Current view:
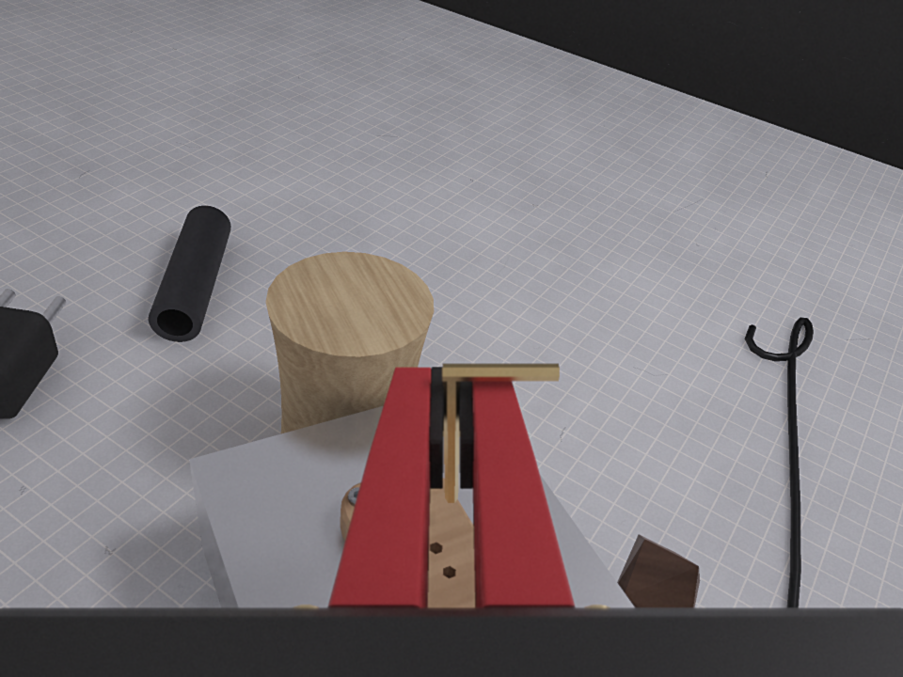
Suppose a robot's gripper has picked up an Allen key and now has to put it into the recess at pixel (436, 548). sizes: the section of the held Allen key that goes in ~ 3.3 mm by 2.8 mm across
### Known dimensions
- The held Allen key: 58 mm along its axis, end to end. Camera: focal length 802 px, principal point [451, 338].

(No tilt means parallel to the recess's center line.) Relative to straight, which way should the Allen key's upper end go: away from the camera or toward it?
Its upper end should go away from the camera.
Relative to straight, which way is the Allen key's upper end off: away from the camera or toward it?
Its upper end is off toward the camera.
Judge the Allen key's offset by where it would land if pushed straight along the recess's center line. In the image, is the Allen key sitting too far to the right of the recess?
Yes
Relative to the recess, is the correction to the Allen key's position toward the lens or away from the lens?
Toward the lens
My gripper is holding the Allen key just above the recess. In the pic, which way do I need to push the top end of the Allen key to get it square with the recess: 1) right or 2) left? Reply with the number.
1
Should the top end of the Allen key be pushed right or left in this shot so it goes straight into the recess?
Right.
